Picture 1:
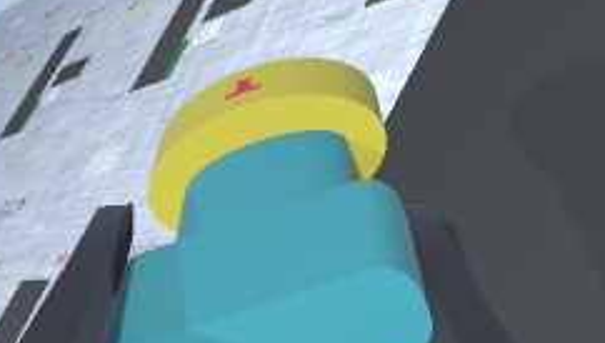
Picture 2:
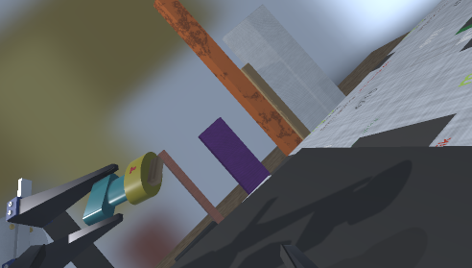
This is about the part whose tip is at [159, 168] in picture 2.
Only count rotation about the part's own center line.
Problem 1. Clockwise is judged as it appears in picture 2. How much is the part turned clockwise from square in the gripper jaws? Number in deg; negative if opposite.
21
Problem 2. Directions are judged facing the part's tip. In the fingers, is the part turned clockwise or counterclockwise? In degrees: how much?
21 degrees clockwise
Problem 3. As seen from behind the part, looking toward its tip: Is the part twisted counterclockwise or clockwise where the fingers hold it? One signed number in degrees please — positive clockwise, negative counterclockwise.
-21
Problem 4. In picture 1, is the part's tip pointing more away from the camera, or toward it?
away
